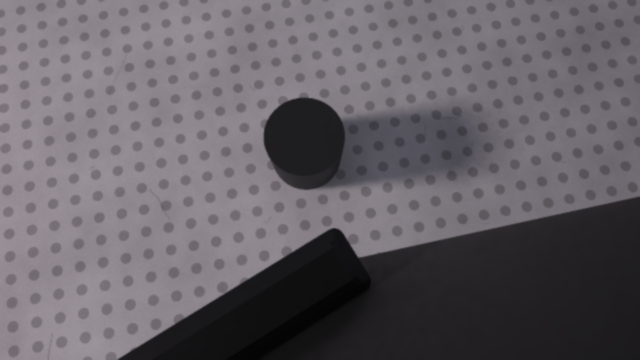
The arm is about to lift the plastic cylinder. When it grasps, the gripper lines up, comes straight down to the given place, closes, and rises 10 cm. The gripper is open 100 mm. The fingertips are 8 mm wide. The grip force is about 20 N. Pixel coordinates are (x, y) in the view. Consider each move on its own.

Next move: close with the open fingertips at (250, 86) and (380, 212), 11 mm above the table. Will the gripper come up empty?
No.

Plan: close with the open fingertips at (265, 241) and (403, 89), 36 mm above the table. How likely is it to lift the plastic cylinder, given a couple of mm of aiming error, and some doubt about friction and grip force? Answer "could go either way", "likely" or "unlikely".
unlikely

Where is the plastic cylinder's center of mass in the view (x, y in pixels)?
(305, 146)

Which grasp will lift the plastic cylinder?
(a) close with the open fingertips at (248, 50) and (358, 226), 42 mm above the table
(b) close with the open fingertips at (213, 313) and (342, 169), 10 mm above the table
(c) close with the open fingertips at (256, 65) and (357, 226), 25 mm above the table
(c)

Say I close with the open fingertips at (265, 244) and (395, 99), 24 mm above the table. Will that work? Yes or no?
No

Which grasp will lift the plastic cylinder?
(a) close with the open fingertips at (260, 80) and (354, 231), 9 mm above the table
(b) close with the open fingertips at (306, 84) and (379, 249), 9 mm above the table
(a)
